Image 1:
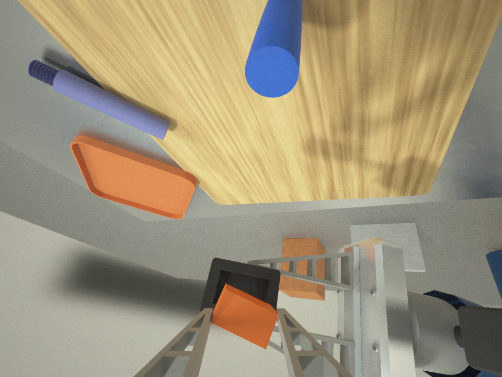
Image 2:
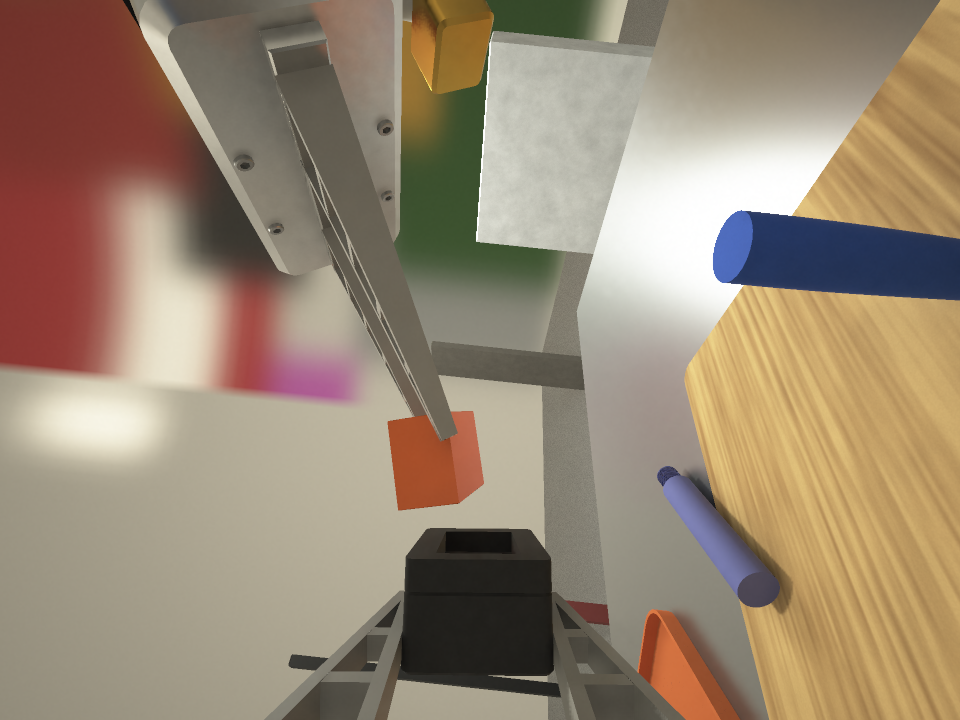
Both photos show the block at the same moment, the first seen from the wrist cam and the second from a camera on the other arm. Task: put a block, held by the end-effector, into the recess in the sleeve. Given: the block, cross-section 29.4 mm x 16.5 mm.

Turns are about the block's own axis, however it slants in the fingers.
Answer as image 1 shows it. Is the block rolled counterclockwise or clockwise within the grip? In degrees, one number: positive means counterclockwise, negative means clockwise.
-24
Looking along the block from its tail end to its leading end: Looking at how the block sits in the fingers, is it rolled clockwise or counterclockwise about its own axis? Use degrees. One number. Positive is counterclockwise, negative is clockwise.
-24
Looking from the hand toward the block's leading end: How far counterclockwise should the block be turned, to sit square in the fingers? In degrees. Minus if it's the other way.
24
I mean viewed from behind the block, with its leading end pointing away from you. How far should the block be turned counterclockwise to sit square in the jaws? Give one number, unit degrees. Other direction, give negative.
24
